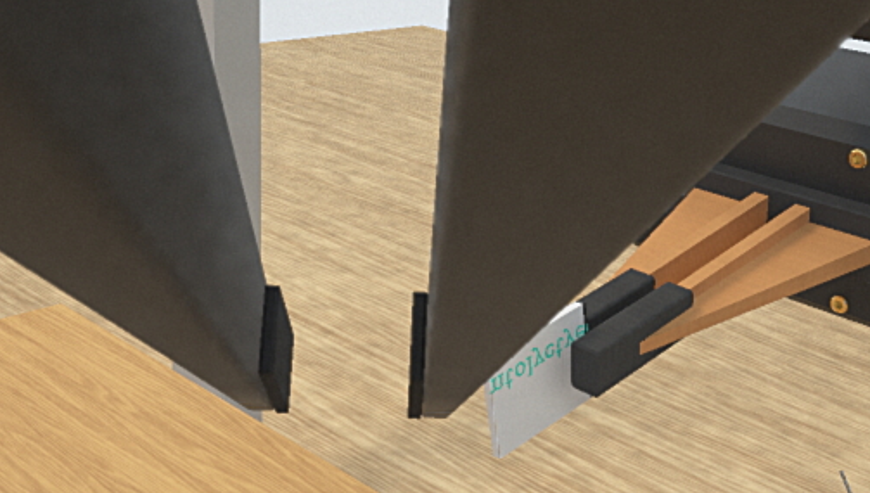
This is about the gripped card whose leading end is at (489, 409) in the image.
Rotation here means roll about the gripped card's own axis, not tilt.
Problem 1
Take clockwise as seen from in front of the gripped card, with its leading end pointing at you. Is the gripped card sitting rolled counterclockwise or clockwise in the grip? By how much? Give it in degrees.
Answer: 6° counterclockwise

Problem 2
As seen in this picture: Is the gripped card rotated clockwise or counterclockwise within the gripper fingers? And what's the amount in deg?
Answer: 6° counterclockwise

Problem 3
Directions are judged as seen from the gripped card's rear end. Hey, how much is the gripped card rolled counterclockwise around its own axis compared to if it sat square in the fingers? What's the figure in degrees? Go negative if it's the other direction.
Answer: -6

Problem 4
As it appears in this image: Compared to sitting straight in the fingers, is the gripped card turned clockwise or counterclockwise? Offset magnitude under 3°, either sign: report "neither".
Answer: counterclockwise
